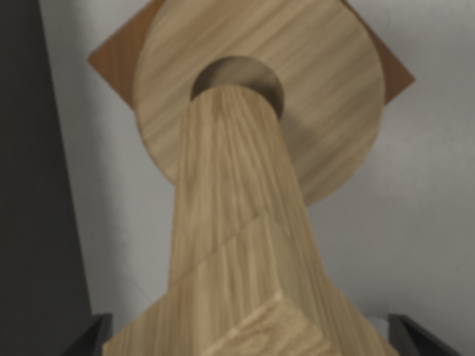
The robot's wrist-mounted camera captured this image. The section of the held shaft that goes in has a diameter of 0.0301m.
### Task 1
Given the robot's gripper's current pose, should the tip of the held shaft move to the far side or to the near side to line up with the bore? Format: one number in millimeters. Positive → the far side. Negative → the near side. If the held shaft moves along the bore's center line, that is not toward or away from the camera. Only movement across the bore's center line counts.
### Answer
-4.0
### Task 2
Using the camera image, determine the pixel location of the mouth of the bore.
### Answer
(237, 101)
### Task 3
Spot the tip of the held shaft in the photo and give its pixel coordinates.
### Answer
(229, 133)
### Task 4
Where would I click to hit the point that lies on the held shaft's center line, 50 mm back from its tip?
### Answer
(244, 264)
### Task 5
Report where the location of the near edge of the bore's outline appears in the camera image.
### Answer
(230, 55)
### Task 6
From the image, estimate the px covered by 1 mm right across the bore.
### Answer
3.1
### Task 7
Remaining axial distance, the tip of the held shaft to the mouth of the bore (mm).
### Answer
11.4 mm
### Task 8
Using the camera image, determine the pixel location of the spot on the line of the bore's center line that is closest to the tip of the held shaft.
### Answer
(240, 119)
